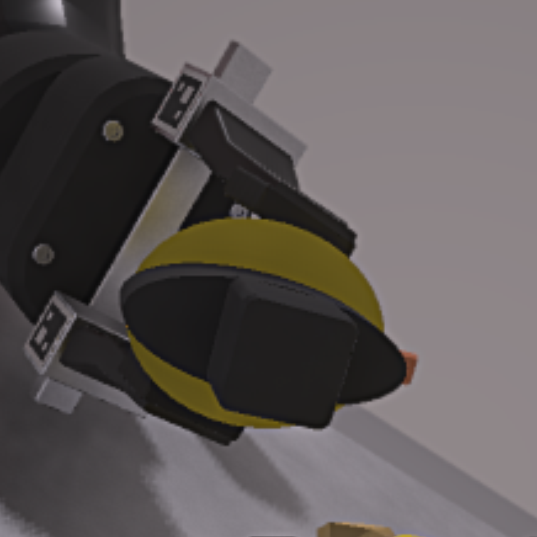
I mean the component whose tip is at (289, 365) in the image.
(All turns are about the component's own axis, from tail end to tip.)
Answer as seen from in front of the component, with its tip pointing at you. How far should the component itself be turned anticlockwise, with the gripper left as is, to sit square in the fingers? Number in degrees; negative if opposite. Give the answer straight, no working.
-16

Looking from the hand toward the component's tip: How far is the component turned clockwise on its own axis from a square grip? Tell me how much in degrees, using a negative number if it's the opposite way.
16
